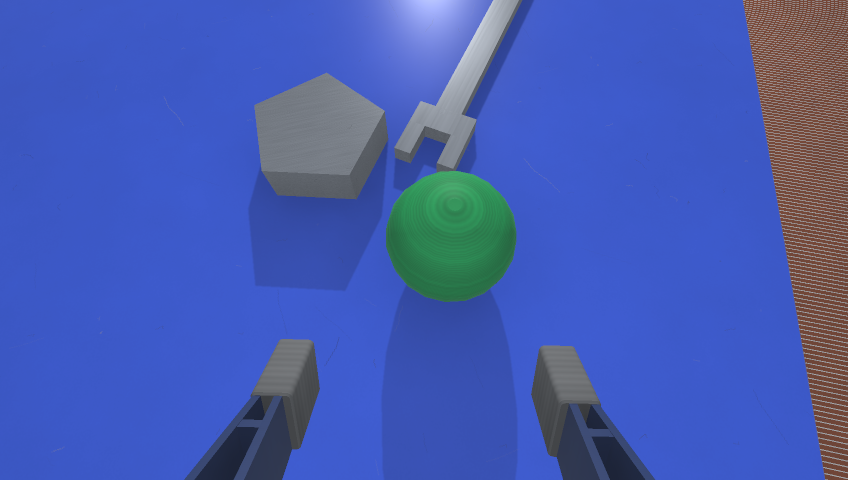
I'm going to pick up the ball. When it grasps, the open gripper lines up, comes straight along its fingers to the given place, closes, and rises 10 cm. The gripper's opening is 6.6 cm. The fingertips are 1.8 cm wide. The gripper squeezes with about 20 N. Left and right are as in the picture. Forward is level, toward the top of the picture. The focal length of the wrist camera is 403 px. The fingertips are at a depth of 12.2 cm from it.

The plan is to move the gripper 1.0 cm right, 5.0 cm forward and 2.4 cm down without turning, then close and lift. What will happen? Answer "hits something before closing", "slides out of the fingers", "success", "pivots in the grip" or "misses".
success

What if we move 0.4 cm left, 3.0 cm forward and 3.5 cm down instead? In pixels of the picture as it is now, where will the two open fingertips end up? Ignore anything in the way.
[336, 302] and [495, 306]

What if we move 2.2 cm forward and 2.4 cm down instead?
[339, 313] and [512, 317]
